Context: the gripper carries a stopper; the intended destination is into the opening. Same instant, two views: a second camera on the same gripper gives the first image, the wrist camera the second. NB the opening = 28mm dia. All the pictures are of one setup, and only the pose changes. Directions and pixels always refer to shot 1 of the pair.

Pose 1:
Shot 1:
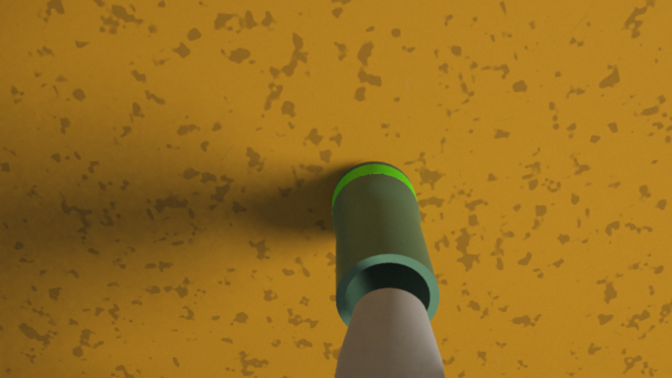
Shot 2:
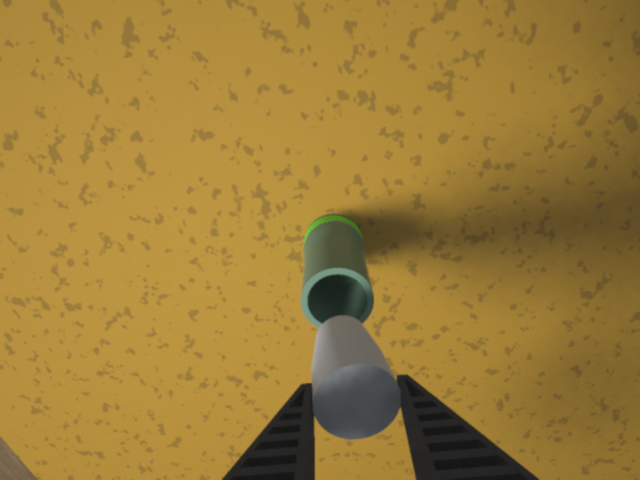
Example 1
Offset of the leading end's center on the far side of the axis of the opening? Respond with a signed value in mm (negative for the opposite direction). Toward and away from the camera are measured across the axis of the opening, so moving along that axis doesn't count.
-6.9
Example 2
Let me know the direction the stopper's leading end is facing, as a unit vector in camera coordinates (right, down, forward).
[0.08, -0.46, 0.89]

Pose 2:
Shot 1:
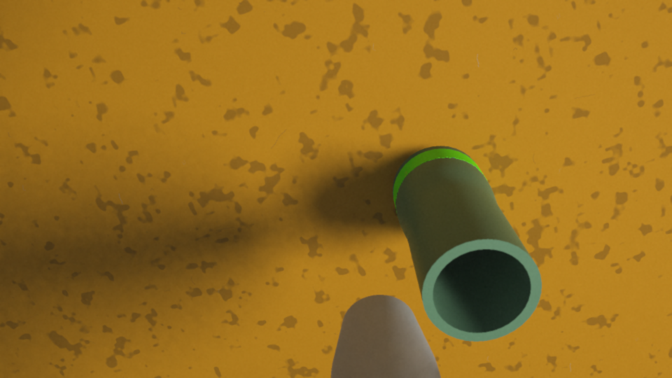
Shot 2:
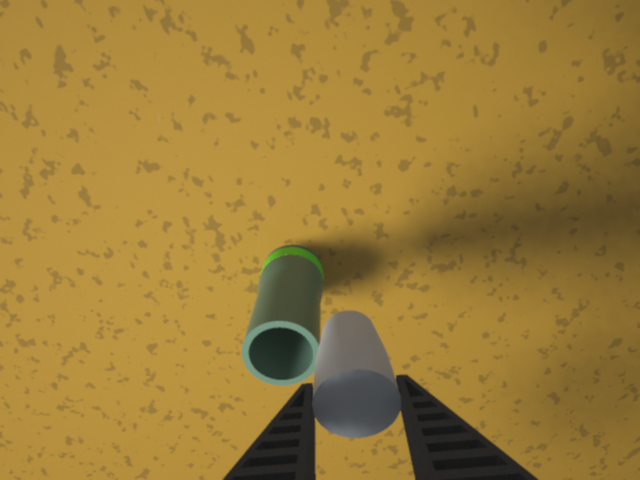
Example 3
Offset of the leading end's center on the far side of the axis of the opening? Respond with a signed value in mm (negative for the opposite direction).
3.3
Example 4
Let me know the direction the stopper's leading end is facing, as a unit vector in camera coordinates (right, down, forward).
[0.00, -0.37, 0.93]

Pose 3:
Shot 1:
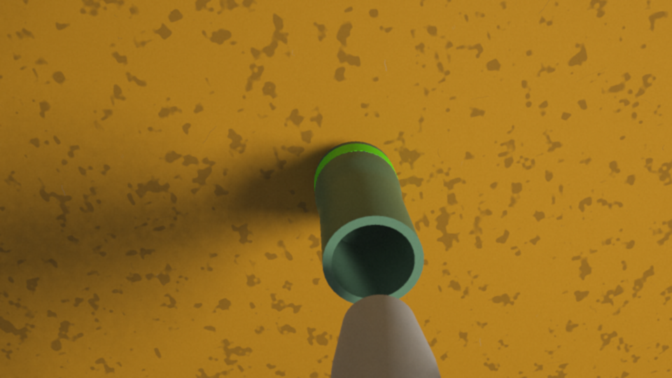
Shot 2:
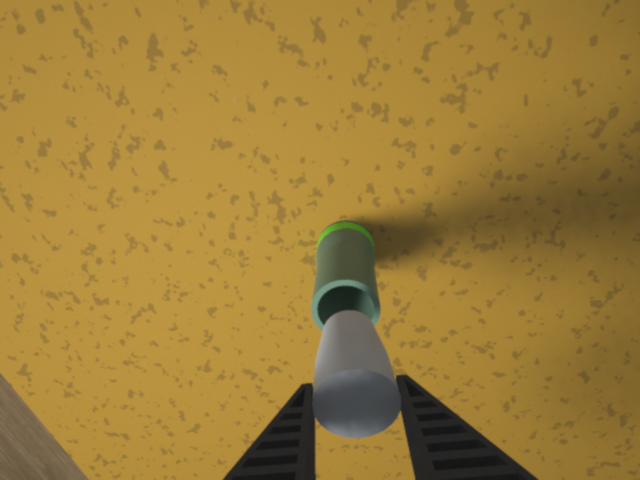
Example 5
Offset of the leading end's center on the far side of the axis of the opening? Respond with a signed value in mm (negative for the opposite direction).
6.1
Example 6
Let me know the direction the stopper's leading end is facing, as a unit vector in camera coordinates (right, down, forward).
[0.00, -0.37, 0.93]

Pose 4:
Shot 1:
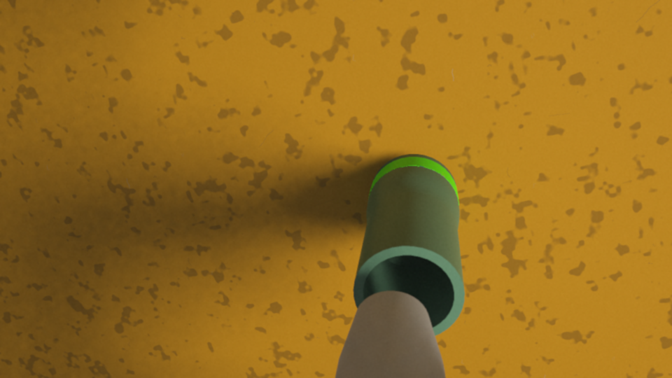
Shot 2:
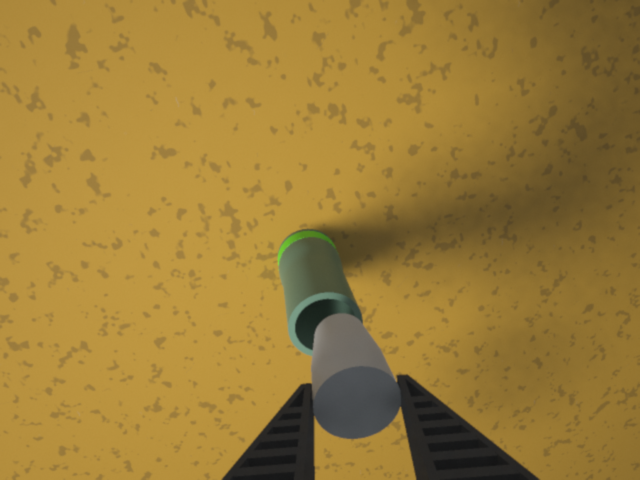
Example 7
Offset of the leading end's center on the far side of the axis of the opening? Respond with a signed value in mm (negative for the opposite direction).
2.2
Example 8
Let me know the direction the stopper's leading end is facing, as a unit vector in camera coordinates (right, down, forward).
[0.10, -0.42, 0.90]

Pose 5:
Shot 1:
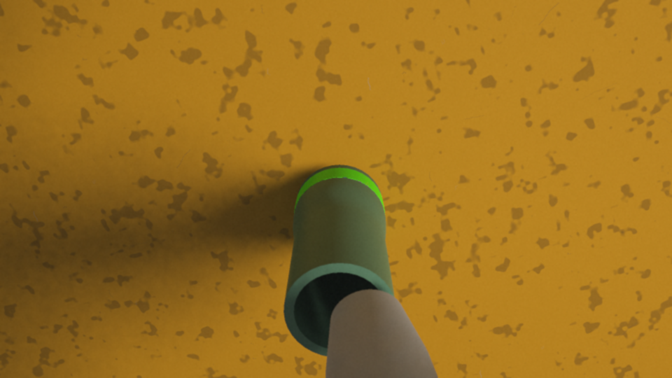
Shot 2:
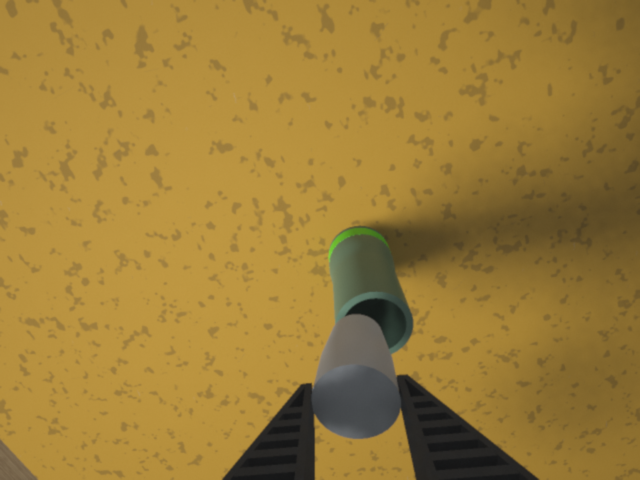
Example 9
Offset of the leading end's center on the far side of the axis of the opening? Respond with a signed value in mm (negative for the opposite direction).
-1.1
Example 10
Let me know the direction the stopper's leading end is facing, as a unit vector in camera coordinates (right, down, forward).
[-0.09, -0.44, 0.89]

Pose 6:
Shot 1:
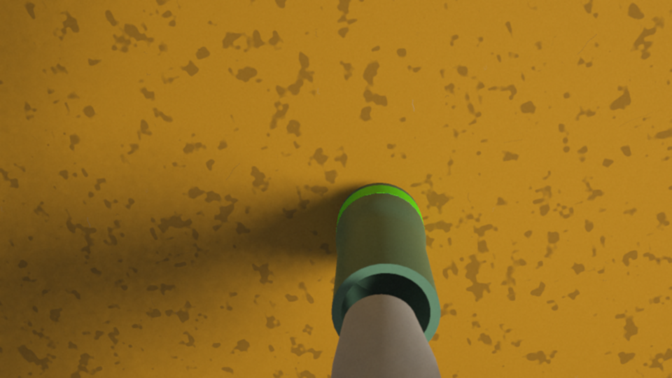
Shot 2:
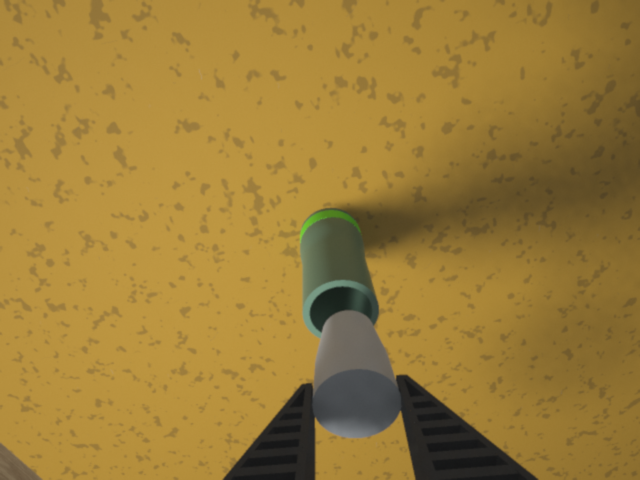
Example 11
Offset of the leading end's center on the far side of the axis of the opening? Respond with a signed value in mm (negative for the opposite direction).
-2.3
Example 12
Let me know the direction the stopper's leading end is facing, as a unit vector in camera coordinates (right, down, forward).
[0.01, -0.38, 0.93]
